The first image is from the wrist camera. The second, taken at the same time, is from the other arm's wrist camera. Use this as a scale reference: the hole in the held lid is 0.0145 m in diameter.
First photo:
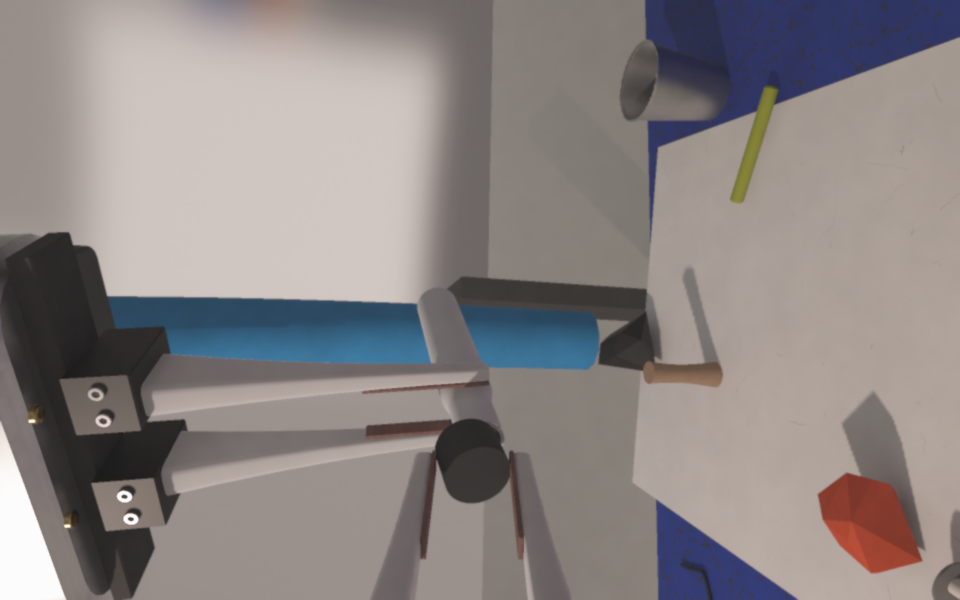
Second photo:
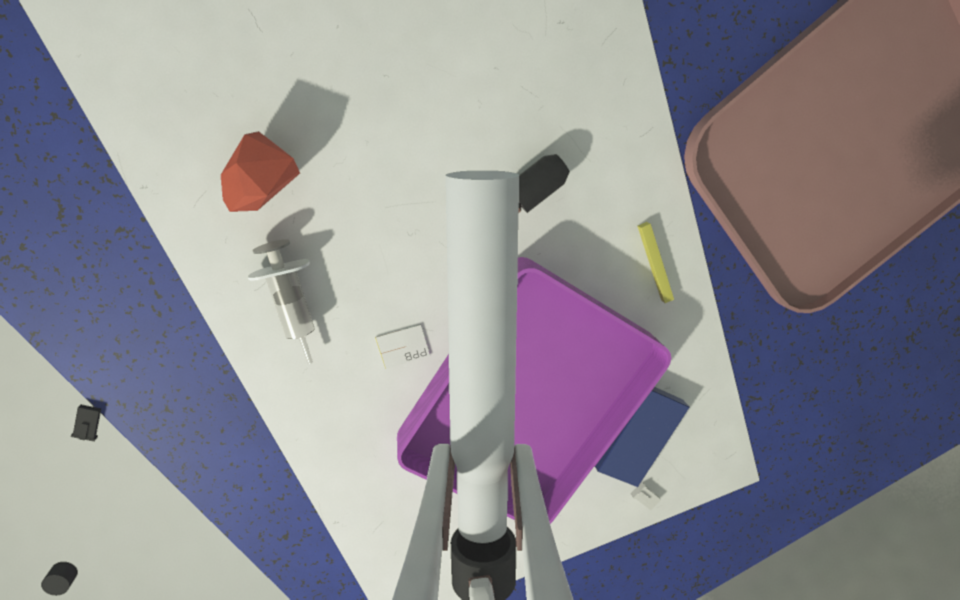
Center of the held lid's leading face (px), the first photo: (465, 445)
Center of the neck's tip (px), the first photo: (482, 442)
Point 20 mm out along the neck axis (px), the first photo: (497, 489)
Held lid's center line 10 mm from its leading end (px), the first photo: (474, 467)
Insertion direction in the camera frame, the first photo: [-0.20, -0.39, 0.90]
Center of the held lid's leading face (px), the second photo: (483, 541)
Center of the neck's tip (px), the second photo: (482, 526)
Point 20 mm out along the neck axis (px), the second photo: (482, 585)
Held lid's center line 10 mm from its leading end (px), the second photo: (483, 569)
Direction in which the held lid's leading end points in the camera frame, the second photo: [-0.01, -0.92, -0.38]
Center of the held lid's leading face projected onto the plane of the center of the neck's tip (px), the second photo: (483, 538)
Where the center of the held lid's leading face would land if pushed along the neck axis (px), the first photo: (465, 443)
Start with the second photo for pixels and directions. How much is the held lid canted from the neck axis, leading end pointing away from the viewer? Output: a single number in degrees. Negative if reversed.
-3.7
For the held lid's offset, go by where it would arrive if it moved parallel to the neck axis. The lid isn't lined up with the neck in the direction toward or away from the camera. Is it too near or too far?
Too near
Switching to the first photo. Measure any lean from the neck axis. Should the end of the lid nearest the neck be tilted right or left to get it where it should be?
right
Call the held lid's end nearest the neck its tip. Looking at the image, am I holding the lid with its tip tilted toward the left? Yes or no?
Yes
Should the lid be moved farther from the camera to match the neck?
Yes
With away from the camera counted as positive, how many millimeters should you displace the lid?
1.4 mm
